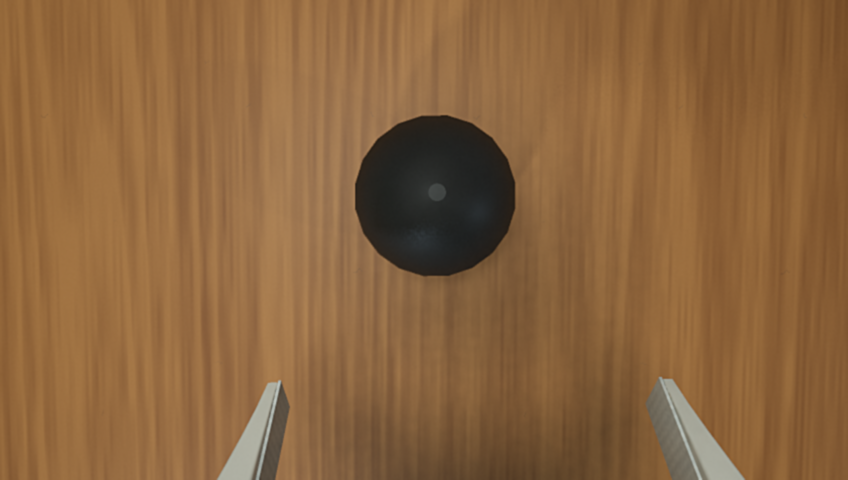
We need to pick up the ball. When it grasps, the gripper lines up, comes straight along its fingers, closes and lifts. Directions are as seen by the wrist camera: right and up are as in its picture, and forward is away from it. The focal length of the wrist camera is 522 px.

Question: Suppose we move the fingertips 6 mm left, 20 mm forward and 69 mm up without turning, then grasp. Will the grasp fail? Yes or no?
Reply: Yes
